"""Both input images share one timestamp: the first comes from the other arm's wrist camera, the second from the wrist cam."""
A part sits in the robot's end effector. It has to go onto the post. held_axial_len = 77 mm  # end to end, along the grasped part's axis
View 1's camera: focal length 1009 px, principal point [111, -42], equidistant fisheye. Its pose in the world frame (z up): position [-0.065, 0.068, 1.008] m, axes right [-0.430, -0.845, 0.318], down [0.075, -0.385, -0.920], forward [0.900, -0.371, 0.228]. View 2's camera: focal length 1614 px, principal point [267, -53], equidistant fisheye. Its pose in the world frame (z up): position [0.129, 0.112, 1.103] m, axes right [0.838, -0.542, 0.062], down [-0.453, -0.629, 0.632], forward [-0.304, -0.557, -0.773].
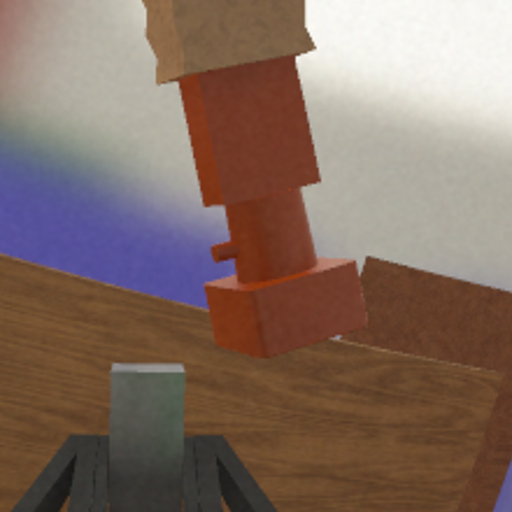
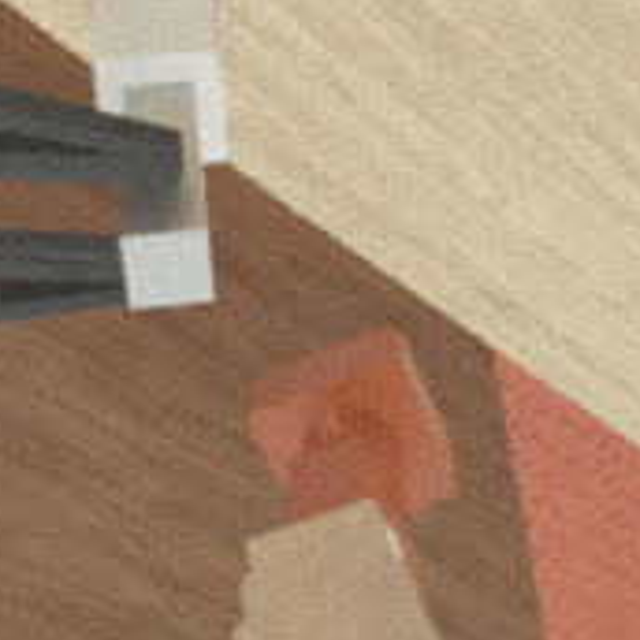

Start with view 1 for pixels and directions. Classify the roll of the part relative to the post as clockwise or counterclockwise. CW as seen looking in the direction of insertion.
Counterclockwise
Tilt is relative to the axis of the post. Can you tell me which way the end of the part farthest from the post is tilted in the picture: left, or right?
Left
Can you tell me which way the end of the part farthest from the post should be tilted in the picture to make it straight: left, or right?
Right
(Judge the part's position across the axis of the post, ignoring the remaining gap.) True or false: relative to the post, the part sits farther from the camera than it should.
True
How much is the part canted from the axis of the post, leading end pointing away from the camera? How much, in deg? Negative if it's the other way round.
7
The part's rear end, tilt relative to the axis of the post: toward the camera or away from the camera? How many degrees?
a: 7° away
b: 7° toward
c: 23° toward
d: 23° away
b
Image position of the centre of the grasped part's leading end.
[290, 336]
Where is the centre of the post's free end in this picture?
[147, 367]
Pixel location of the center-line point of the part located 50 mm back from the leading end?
[225, 17]
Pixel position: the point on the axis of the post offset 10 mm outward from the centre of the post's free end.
[148, 293]
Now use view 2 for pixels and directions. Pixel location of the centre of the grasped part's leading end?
[353, 415]
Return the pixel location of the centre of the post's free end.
[167, 269]
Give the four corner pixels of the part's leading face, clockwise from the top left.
[250, 376], [397, 322], [453, 451], [311, 502]
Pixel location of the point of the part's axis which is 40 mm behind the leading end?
[353, 599]
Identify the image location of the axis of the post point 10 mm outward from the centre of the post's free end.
[169, 320]
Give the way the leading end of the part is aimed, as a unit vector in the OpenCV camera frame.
[0.05, -0.17, 0.98]
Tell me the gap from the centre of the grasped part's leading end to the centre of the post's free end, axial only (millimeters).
2 mm
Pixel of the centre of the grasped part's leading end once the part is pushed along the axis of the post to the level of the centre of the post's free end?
[350, 402]
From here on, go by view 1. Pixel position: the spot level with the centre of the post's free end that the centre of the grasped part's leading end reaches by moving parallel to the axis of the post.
[290, 352]
